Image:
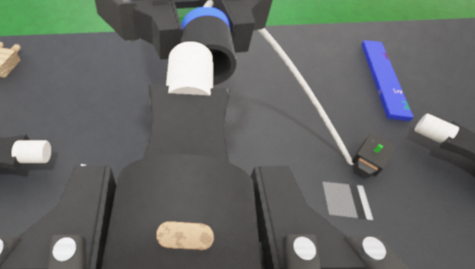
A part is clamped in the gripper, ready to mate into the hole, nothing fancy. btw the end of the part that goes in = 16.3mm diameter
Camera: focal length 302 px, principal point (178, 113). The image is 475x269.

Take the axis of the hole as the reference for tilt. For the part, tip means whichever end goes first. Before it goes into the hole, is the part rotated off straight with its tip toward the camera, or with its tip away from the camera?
It's rotated with its tip toward the camera.
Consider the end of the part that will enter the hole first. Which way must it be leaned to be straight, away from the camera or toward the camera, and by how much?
Away from the camera, 3°
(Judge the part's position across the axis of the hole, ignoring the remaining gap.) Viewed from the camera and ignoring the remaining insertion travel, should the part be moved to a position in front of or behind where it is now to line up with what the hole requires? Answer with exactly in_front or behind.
behind
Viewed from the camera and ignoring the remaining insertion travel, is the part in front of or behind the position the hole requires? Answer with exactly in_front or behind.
in_front
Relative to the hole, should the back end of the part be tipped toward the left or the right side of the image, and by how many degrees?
Toward the right side, 4 degrees
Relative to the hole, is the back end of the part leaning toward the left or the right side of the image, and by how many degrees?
Toward the left side, 4 degrees
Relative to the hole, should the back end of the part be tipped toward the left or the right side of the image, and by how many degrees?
Toward the right side, 4 degrees
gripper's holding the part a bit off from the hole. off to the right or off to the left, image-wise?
to the left
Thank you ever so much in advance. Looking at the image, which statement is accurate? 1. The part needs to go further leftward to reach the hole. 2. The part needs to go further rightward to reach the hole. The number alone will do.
2
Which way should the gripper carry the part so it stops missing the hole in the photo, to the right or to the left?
It should carry it to the right.
